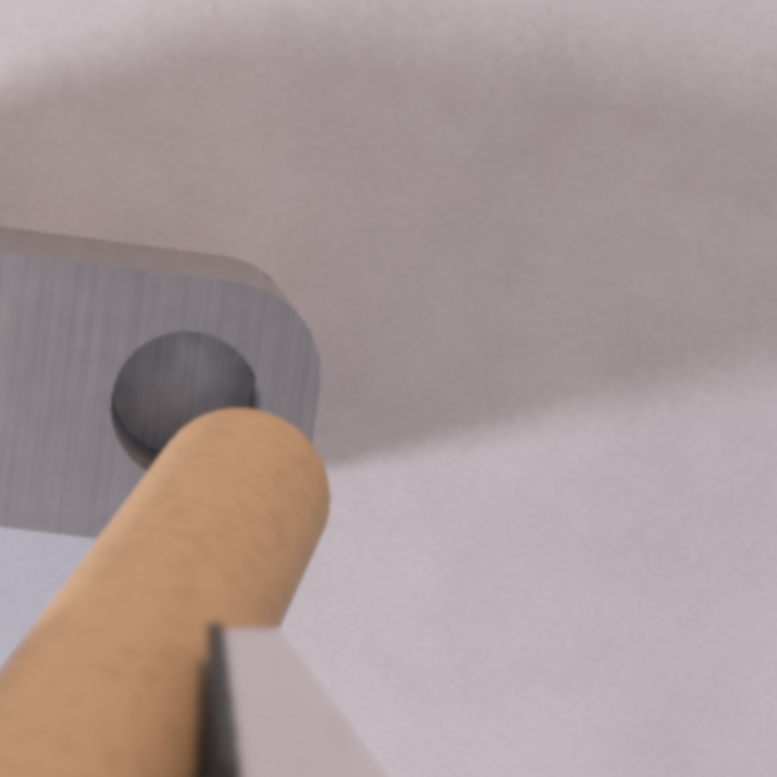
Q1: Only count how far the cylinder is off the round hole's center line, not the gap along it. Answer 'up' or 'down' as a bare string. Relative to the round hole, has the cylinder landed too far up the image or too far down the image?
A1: down
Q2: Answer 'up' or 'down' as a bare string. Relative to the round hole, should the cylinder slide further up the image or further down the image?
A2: up
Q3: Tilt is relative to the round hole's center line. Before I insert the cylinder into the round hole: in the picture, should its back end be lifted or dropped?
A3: Lifted
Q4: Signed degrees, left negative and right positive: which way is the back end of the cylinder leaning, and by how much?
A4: -12°
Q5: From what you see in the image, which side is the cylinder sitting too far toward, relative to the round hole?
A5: The right
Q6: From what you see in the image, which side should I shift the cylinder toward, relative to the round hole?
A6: The left
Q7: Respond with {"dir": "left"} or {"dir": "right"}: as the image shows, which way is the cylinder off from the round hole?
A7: {"dir": "right"}
